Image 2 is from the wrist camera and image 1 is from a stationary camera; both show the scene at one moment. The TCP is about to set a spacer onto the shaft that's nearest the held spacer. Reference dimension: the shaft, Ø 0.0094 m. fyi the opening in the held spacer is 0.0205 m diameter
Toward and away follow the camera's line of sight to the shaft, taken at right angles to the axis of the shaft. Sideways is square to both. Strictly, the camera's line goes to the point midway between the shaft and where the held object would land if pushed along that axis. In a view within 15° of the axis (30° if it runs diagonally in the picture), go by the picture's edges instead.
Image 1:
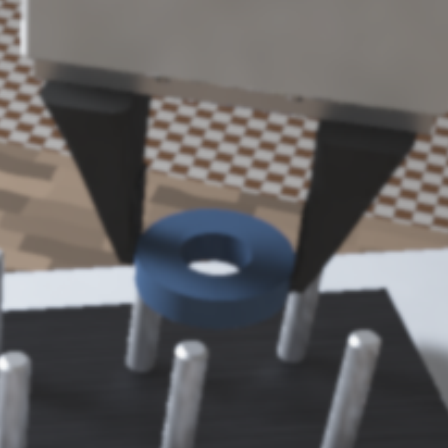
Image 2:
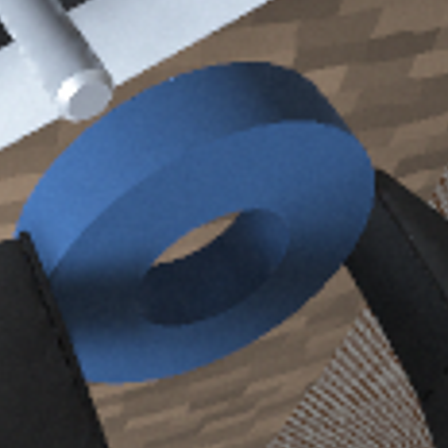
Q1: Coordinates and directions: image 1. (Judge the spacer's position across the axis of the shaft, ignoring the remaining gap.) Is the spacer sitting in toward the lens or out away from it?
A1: out
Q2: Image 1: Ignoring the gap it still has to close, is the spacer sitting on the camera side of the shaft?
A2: No
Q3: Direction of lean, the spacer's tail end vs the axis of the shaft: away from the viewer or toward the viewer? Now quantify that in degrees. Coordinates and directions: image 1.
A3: Away, 0.4°
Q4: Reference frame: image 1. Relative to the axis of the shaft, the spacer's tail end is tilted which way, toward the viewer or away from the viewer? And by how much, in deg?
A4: Away, 0.4°
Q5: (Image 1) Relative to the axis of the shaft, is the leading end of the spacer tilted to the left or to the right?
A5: Right
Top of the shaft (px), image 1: [193, 348]
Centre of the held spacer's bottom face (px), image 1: [212, 282]
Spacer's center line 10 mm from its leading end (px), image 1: [215, 253]
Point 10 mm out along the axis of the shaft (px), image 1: [197, 321]
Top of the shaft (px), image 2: [89, 101]
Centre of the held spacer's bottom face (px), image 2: [181, 209]
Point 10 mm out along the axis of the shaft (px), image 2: [118, 148]
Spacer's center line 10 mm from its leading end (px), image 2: [214, 271]
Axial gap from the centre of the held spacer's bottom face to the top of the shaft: 23.5 mm
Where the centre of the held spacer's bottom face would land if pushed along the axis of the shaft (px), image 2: [105, 89]
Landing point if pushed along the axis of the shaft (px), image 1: [201, 346]
